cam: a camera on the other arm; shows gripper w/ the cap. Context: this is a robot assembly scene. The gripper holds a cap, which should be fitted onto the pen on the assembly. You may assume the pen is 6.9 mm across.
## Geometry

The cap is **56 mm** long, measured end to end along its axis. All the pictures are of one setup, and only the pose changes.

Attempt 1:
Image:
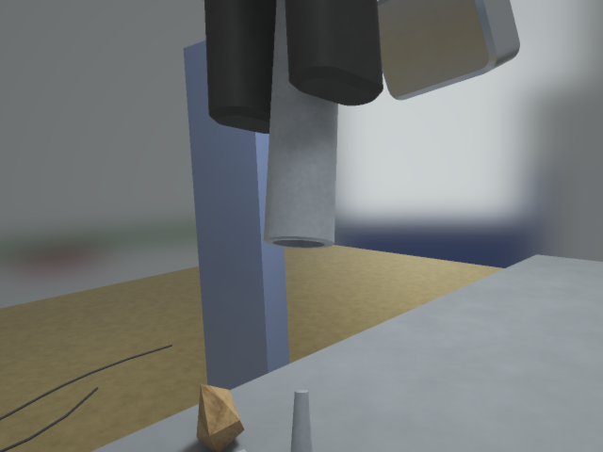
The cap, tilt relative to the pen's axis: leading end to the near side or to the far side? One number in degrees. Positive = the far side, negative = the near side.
-3
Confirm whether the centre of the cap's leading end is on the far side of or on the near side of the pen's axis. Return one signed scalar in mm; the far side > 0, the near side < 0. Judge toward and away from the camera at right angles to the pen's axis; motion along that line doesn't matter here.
-0.4

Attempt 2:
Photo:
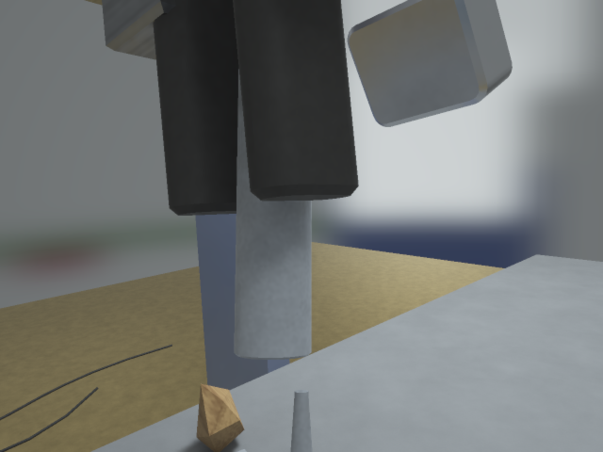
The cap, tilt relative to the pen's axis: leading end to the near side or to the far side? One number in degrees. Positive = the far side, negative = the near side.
0
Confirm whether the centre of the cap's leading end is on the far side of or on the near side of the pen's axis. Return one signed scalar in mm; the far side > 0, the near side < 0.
-4.4

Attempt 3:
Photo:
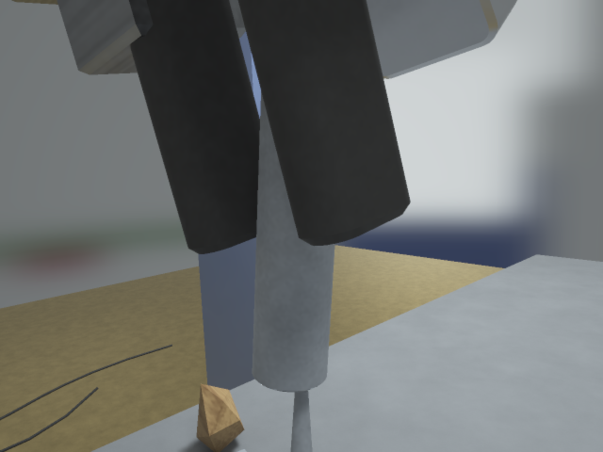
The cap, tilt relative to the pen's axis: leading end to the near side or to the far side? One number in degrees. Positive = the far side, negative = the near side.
17
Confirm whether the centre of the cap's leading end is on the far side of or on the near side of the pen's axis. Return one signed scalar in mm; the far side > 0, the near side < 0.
-2.0

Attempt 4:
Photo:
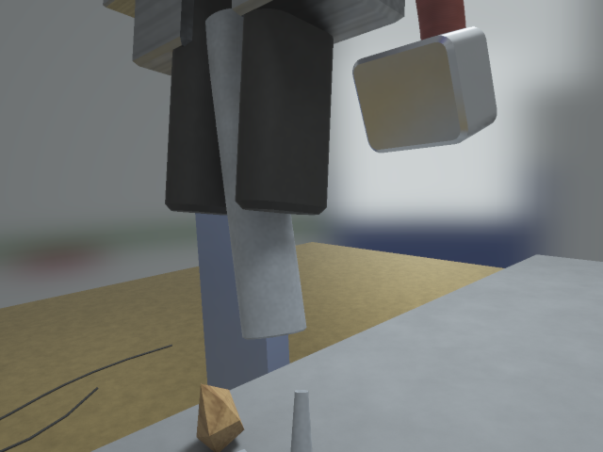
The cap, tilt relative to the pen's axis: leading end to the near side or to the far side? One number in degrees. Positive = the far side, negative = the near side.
0
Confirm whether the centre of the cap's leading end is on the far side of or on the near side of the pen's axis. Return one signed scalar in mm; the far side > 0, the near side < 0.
8.7

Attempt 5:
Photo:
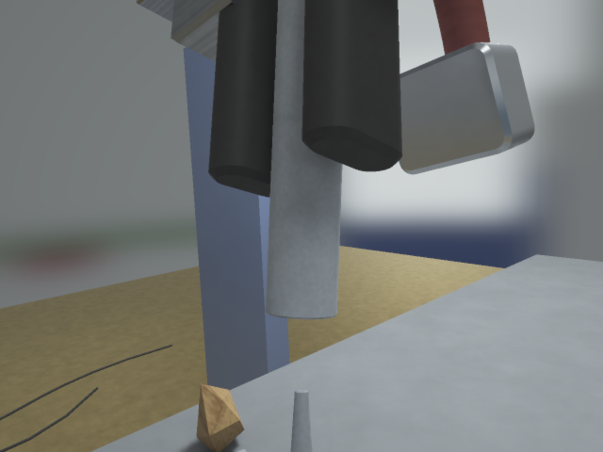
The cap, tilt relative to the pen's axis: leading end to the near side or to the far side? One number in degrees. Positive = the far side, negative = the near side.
5
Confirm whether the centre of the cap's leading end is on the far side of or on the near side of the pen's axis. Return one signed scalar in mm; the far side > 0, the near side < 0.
0.0

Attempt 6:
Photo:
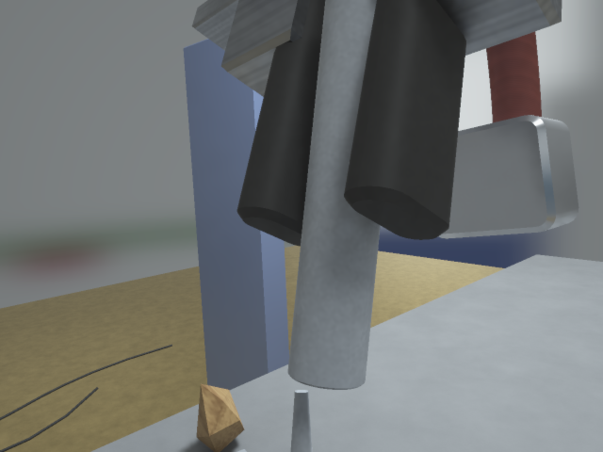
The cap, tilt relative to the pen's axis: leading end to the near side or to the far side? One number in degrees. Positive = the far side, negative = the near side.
5
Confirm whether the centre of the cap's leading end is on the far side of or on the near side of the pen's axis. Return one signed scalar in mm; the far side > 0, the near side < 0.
-4.4

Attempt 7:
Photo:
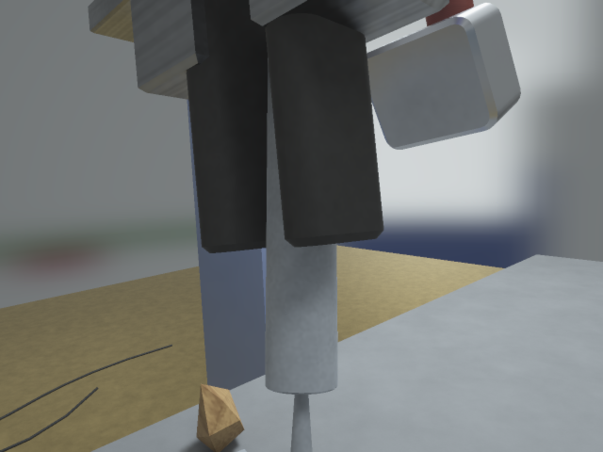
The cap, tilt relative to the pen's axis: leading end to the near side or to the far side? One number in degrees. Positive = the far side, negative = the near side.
0
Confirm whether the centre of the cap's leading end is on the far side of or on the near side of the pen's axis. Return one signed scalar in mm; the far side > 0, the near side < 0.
0.0

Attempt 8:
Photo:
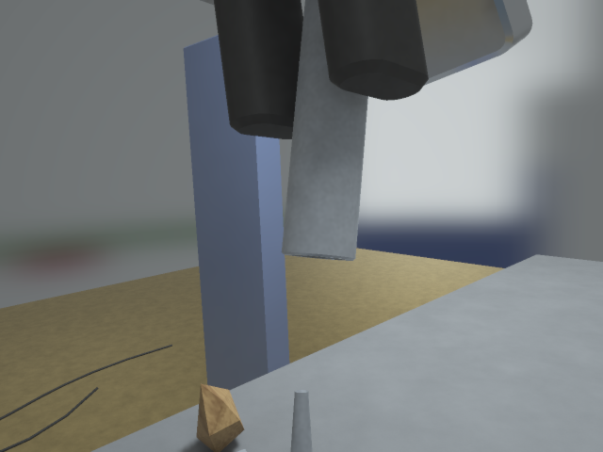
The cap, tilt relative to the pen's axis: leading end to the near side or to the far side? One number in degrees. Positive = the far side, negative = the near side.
1
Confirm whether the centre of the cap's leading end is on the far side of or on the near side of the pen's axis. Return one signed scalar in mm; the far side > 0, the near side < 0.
-3.3
